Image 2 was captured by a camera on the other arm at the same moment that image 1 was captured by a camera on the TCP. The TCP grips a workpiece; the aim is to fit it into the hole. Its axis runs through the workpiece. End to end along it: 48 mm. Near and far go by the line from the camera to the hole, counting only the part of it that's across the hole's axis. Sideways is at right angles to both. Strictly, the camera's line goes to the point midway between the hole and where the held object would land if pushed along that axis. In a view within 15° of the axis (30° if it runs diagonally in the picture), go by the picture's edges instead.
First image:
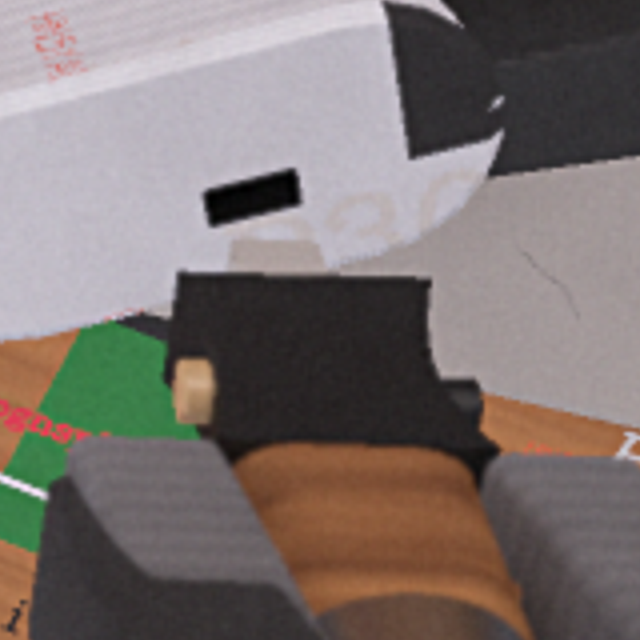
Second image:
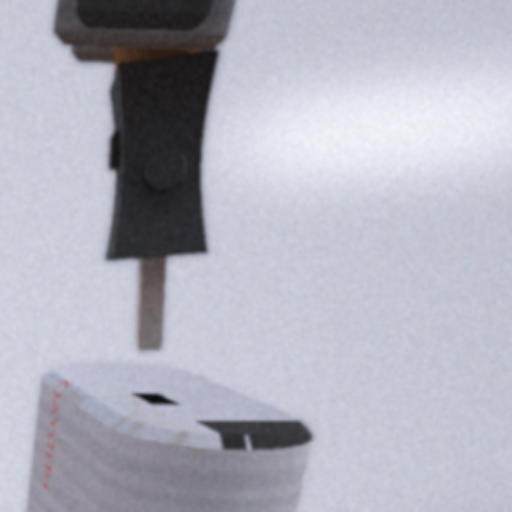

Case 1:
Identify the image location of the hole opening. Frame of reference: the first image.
(252, 198)
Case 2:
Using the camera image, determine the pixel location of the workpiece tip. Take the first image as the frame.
(270, 252)
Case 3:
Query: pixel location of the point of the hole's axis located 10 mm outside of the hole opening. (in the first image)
(298, 284)
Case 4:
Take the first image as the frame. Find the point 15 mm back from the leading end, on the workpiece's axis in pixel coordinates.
(321, 424)
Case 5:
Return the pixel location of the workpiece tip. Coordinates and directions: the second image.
(148, 349)
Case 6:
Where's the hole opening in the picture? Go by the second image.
(155, 398)
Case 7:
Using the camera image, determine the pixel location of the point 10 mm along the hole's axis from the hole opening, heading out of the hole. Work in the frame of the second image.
(175, 275)
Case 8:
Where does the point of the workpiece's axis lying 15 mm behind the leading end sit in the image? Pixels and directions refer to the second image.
(156, 153)
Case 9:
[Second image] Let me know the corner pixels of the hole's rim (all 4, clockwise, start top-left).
(130, 392), (158, 392), (182, 405), (152, 405)
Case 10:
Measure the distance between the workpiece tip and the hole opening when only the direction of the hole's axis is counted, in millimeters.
4.1 mm
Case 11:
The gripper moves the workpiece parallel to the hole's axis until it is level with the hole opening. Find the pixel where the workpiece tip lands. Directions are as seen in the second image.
(140, 398)
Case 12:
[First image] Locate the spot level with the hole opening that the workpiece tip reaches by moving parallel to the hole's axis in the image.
(252, 217)
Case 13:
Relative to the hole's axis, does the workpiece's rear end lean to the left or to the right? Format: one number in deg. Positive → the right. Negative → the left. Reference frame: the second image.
-6
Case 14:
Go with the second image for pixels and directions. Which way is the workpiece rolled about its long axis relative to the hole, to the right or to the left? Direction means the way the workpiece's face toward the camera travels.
left
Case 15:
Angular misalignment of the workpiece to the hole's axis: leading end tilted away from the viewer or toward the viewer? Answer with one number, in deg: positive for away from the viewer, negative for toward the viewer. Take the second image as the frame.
-3
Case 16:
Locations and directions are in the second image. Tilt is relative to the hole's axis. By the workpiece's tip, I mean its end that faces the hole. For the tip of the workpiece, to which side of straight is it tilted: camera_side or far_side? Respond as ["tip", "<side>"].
["tip", "camera_side"]
